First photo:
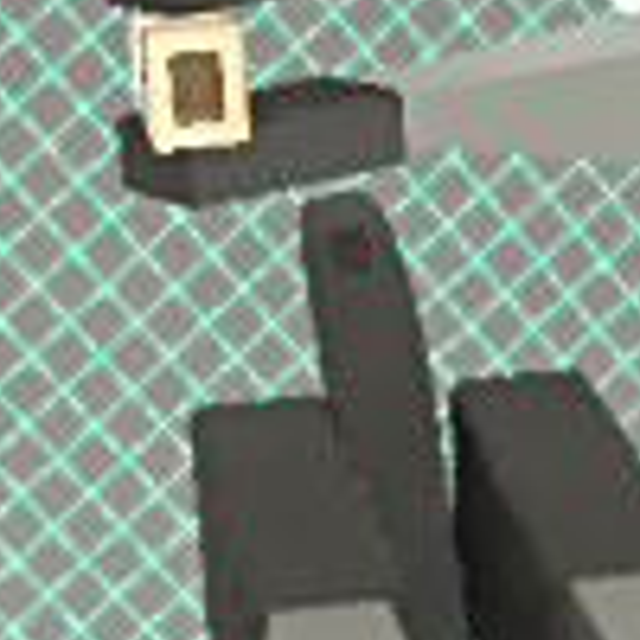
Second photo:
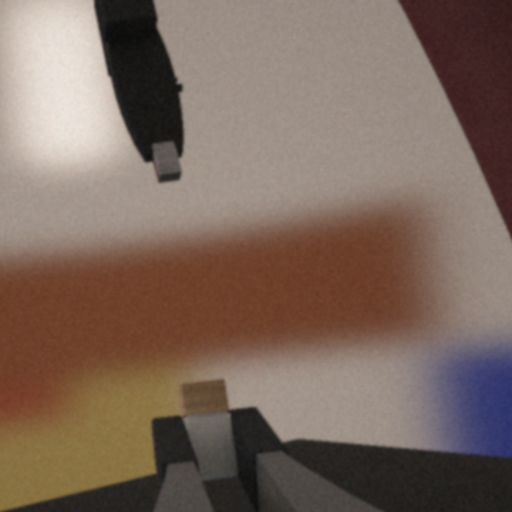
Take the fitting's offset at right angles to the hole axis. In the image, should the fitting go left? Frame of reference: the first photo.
Yes
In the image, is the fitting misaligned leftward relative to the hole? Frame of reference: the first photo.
No
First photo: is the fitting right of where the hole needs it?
yes
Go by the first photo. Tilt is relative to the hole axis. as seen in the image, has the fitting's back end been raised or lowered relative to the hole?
it's been lowered.
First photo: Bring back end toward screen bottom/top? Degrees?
Toward screen top, 7°
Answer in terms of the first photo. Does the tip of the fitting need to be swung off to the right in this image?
No.
